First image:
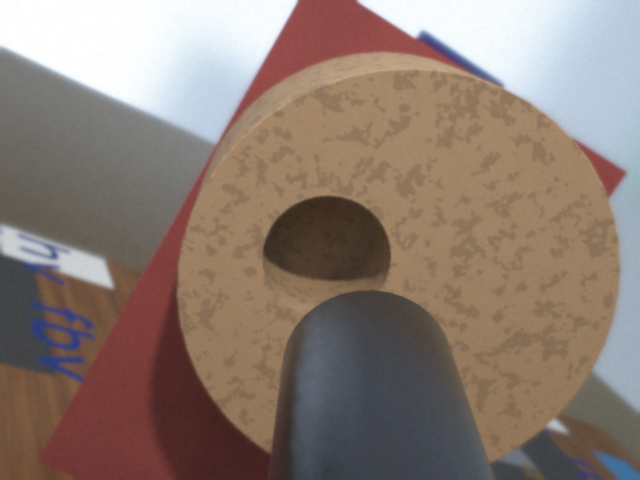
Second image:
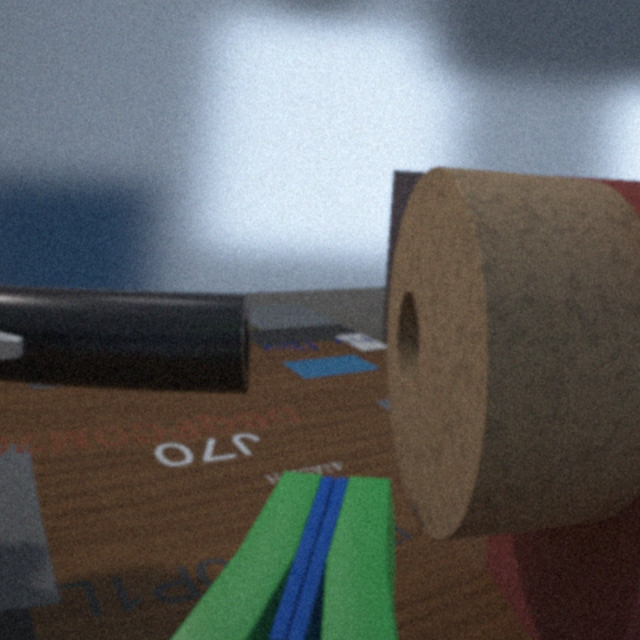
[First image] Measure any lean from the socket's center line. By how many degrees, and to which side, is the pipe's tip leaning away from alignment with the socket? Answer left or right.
4 degrees, right

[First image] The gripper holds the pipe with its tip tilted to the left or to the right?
The tip is tilted to the right.

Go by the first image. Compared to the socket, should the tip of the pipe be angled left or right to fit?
Left.

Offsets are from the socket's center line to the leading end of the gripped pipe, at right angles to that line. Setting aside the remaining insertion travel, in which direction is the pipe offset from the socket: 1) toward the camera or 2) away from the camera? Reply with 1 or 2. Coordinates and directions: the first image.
2

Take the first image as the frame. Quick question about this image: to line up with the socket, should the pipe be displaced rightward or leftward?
It should be displaced leftward.

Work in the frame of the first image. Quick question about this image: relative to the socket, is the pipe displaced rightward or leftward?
It's displaced rightward.
